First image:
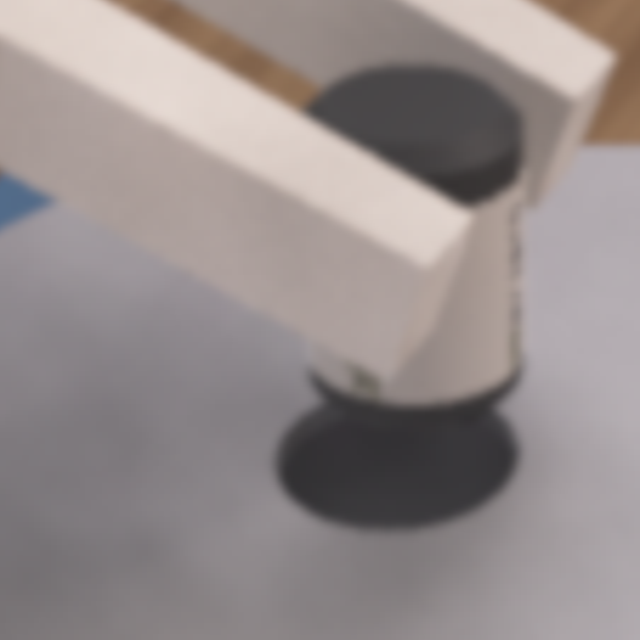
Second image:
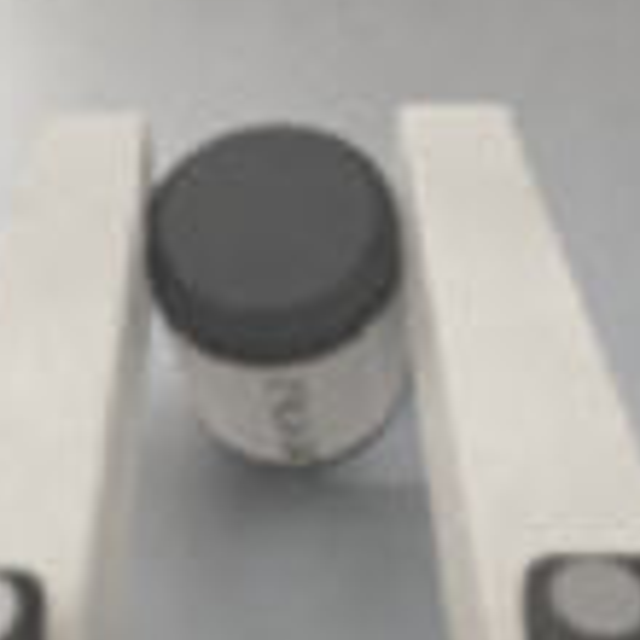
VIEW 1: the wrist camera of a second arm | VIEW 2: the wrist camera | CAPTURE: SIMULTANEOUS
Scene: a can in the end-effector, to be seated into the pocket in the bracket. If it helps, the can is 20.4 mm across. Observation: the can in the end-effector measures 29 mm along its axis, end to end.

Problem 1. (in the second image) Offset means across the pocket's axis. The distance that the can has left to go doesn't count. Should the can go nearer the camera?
No

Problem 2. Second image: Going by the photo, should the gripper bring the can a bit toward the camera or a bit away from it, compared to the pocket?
A bit away from the camera, 2 mm.

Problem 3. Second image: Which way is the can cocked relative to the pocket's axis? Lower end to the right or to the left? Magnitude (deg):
5 degrees right

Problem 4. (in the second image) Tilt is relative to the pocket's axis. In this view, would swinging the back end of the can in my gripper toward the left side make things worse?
Yes

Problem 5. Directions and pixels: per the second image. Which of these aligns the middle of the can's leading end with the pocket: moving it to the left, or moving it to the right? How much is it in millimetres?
7 mm right

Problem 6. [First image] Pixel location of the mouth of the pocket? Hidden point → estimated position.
[397, 455]

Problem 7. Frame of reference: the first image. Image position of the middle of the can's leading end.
[415, 387]

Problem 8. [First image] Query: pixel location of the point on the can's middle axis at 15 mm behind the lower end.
[412, 244]

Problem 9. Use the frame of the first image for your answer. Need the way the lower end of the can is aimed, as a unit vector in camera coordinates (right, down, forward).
[-0.01, 0.74, 0.67]

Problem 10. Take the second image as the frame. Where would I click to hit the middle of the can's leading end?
[300, 378]

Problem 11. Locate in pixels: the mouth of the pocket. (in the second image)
[373, 373]

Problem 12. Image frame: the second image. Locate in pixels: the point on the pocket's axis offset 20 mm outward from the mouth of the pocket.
[386, 270]

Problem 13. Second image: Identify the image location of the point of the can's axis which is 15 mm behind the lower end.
[284, 302]

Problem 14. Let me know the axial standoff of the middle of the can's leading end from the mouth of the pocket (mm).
3

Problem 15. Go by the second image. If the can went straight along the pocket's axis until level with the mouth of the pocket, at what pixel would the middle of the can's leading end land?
[299, 389]

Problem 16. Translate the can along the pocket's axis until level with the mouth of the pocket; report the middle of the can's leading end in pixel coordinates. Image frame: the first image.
[417, 409]
